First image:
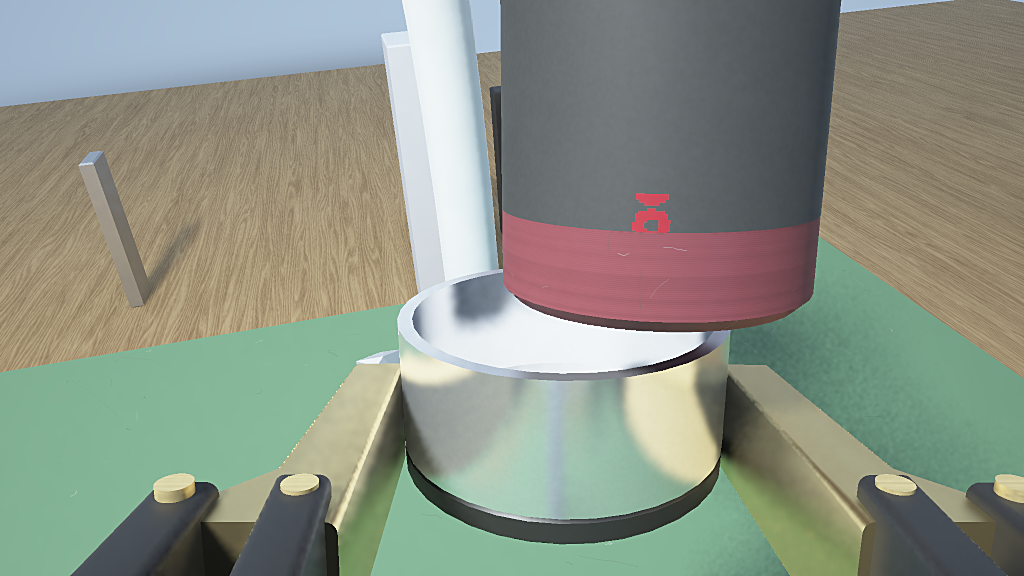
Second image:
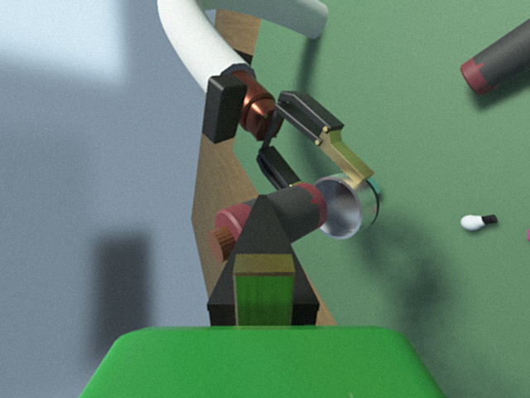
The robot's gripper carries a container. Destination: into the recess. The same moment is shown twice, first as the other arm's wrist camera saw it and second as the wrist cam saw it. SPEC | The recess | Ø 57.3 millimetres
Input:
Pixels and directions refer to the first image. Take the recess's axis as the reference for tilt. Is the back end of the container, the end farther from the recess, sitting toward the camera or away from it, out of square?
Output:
Away from it

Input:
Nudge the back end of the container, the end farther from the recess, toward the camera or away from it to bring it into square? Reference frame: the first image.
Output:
Toward the camera

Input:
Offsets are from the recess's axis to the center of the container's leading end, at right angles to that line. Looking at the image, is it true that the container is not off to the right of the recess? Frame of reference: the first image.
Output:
No

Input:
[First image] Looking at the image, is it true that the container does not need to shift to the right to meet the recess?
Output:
Yes

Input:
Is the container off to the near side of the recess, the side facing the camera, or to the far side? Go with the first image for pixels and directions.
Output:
near

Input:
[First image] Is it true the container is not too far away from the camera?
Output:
Yes
